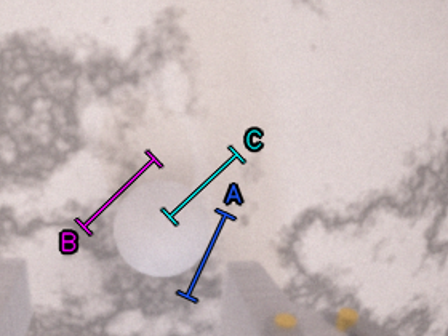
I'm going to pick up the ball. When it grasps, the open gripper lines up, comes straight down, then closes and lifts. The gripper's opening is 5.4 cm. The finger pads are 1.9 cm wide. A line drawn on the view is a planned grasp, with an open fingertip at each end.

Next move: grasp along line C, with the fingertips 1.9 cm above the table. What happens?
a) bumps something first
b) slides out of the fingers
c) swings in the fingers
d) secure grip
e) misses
a
